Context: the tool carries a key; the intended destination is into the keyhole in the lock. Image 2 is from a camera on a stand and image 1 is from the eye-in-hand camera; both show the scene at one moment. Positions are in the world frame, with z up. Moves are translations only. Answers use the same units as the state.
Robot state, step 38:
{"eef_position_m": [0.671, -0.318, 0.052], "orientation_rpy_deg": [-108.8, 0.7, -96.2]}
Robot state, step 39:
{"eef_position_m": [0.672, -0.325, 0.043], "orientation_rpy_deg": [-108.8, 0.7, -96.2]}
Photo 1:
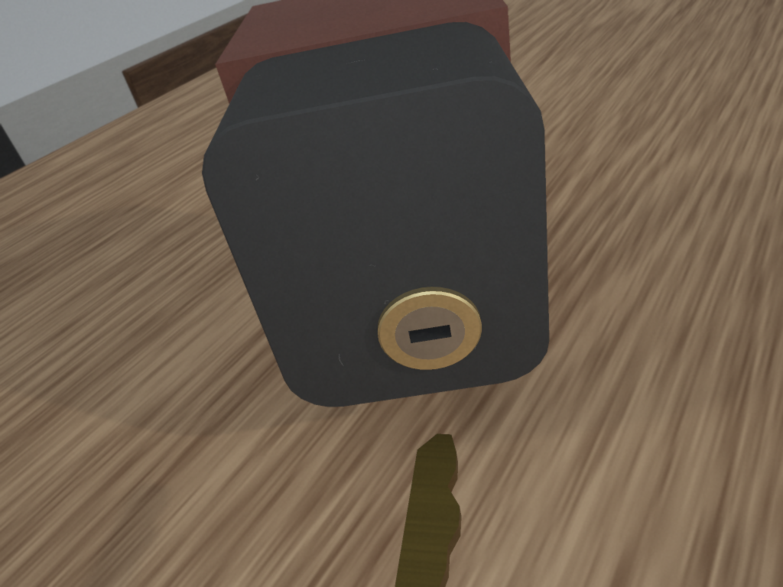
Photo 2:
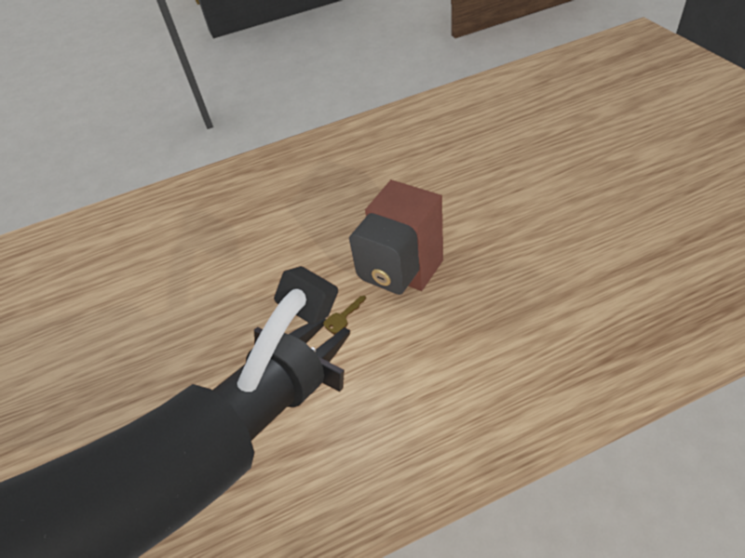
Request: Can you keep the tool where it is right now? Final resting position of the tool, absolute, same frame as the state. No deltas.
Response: [0.672, -0.325, 0.043]

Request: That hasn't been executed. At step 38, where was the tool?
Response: [0.671, -0.318, 0.052]
